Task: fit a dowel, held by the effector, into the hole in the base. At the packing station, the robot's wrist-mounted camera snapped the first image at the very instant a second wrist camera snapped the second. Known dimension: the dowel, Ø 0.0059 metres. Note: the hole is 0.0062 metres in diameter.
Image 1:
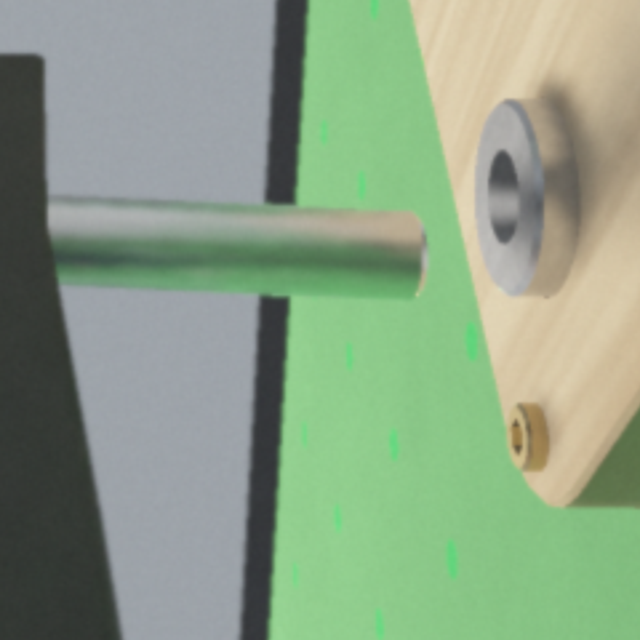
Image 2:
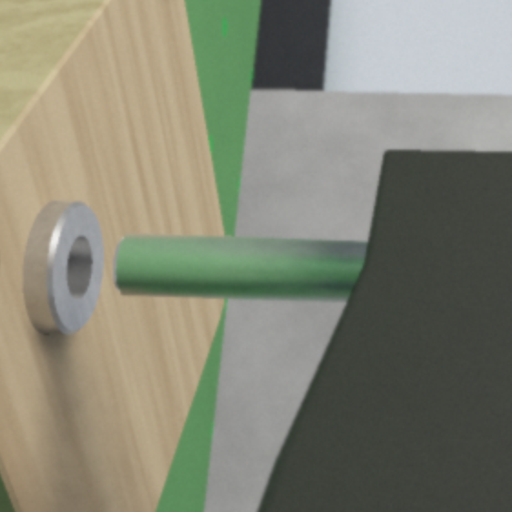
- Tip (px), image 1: (416, 256)
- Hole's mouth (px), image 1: (502, 196)
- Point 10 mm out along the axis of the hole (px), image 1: (350, 194)
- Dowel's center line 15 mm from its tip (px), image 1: (189, 246)
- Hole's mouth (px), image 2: (79, 267)
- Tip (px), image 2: (121, 264)
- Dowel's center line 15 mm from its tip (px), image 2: (282, 269)
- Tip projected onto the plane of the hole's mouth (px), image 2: (62, 263)
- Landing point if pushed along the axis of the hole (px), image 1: (500, 257)
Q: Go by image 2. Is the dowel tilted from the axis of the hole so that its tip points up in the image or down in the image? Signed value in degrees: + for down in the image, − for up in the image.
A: -1
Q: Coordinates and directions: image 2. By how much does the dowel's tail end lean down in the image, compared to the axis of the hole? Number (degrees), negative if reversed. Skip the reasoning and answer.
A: 1
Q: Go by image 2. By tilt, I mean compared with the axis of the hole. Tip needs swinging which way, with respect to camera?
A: Away from the camera.
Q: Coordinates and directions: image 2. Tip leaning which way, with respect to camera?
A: Toward the camera.
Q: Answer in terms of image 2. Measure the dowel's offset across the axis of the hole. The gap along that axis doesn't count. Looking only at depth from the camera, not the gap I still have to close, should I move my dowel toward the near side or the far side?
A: Toward the far side.
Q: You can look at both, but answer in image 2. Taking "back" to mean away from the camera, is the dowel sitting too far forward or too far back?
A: too far forward
